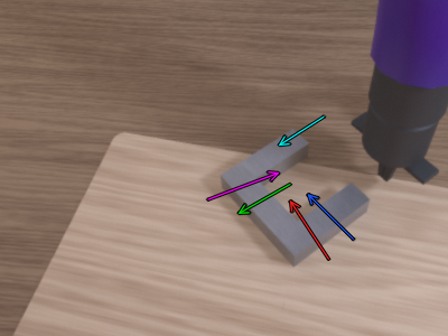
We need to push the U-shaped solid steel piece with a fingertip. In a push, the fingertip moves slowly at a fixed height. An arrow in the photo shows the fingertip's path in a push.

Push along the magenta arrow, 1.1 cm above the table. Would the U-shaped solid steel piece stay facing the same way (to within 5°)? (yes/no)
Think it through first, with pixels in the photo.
The push goes from (208, 199) to (278, 173).
In the photo, it goes mostly right.
The center of mass is at (286, 198).
The push's line passes above the center of mass.
Pushing right, above the center of mass, turns it clockwise.
Answer: no
